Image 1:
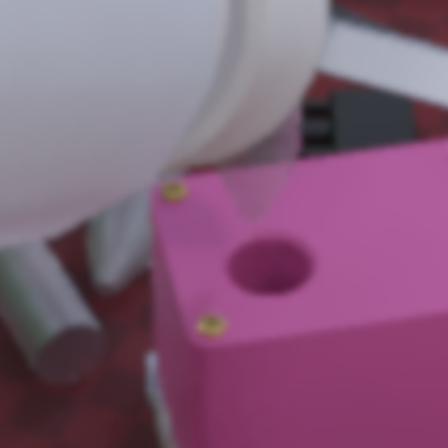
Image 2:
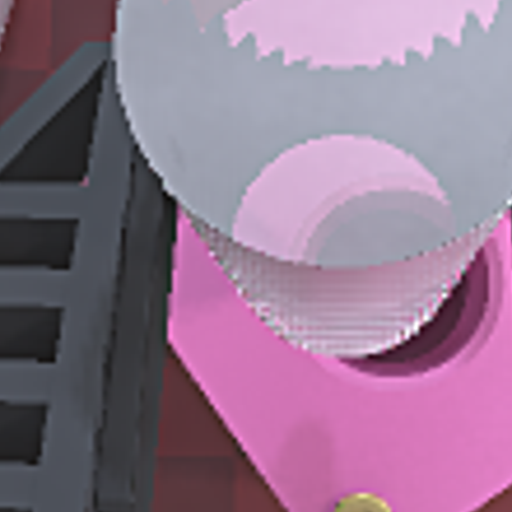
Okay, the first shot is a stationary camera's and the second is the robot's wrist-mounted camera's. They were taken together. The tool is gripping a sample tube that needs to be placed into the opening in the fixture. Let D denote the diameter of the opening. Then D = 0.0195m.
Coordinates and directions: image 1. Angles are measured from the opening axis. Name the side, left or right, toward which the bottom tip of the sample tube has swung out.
left
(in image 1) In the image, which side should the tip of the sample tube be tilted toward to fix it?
Right
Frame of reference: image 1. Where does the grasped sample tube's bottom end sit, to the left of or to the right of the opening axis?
Left
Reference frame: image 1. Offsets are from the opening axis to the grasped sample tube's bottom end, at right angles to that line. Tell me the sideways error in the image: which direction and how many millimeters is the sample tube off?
Left, 3.9 mm
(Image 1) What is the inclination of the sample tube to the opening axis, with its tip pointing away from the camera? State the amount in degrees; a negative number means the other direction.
-5
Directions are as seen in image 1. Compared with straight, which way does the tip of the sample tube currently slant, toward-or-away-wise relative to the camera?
Toward the camera
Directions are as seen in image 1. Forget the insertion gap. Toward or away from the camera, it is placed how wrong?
Too far away from the camera
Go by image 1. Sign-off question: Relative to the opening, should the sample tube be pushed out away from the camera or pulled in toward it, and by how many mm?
In toward the camera, 3.0 mm
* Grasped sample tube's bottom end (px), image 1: (251, 216)
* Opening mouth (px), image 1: (268, 262)
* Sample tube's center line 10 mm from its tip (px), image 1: (253, 180)
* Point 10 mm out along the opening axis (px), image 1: (268, 229)
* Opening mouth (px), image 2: (394, 282)
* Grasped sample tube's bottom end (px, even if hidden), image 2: (344, 268)
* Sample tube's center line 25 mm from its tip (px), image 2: (344, 231)
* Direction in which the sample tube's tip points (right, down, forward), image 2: [0.00, 0.35, 0.93]
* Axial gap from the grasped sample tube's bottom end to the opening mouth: 0.0112 m
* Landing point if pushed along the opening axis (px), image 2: (346, 270)
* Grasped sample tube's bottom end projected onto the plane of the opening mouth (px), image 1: (251, 253)
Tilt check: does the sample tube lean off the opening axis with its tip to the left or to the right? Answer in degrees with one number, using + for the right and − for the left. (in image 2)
-1
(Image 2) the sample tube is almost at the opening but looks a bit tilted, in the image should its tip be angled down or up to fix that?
its tip should be angled up.
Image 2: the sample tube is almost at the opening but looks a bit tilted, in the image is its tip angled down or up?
its tip is angled down.
